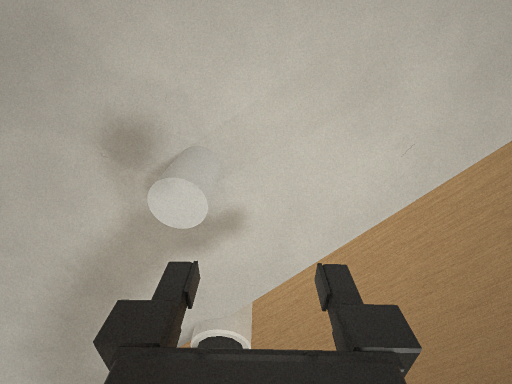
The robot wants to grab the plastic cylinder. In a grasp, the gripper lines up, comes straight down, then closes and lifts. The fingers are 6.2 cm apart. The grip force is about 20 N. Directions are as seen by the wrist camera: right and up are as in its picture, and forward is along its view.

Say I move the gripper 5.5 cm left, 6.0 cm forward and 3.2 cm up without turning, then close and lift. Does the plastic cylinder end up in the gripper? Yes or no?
Yes

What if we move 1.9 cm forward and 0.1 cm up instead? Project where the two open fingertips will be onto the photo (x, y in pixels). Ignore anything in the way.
[206, 257] and [307, 259]

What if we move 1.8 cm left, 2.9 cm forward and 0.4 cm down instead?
[182, 261] and [276, 262]
